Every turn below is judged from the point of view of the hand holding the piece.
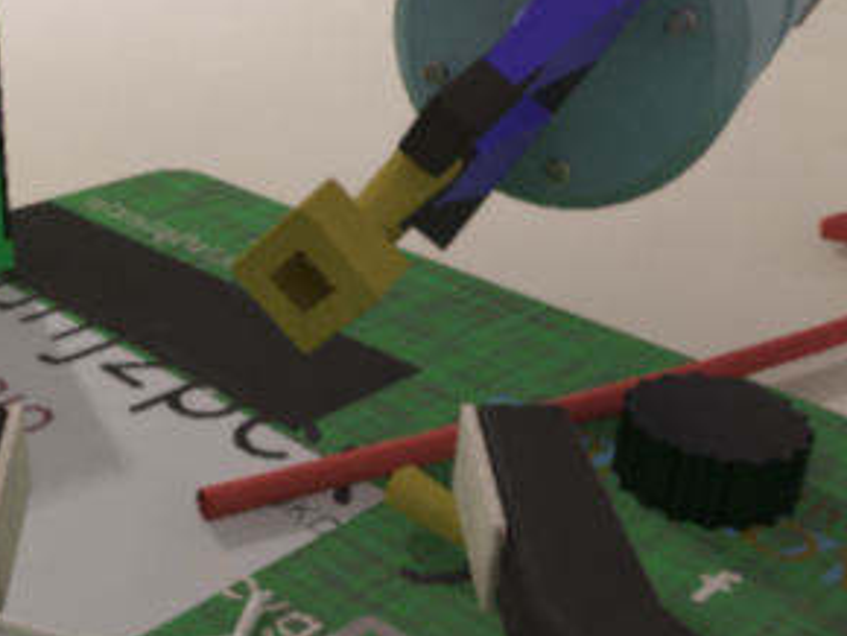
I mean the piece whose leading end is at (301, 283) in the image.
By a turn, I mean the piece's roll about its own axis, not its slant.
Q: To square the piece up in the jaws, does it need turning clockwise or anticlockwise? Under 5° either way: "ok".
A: Clockwise
